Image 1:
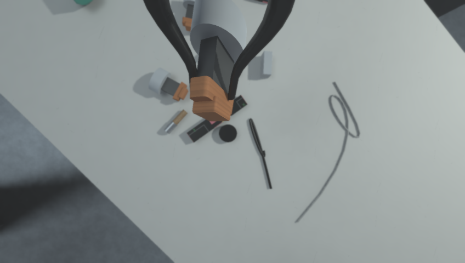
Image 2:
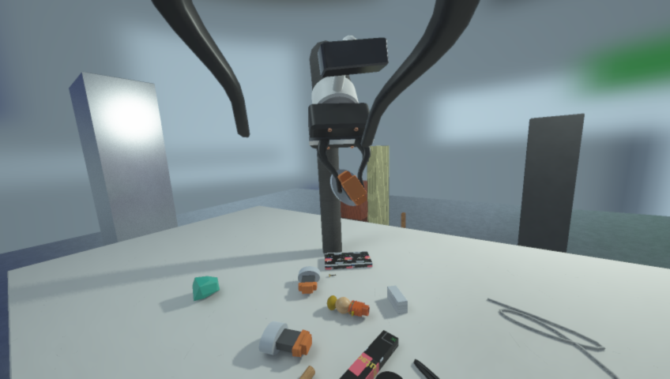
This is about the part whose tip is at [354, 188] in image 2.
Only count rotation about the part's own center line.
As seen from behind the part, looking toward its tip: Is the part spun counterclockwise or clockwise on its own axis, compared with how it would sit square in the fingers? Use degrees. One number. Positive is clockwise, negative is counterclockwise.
30.3
